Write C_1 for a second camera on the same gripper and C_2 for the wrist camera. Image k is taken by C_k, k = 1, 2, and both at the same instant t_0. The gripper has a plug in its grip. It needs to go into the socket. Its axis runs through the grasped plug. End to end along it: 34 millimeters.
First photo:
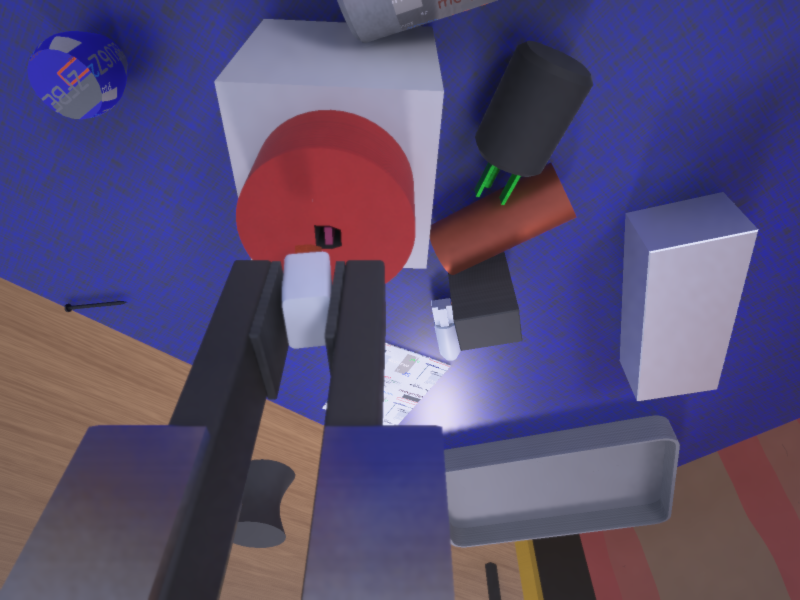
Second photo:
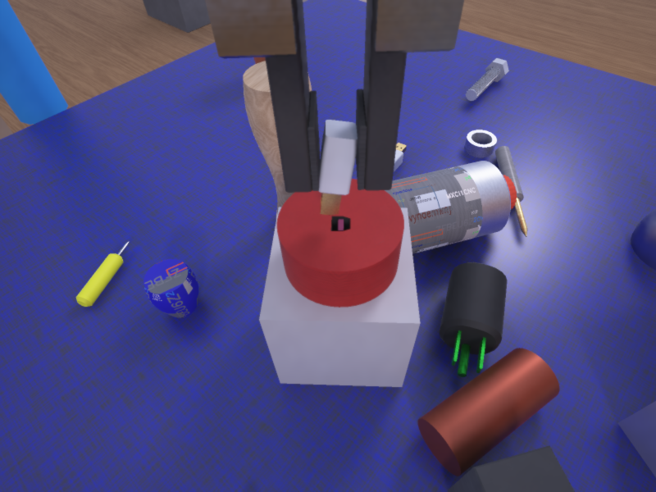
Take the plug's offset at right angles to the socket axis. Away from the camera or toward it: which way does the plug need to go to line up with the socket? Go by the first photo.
toward
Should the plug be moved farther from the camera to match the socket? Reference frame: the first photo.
No
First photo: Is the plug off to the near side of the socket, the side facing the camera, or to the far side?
far
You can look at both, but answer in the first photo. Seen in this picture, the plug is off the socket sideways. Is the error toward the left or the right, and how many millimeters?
Toward the left, 4 mm
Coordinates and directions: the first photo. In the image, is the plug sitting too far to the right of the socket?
No
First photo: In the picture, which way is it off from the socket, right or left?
left
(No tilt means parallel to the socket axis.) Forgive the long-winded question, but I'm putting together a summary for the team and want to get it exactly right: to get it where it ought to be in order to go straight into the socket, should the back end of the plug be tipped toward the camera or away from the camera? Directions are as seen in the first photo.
Away
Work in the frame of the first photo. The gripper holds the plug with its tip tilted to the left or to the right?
The tip is tilted to the left.
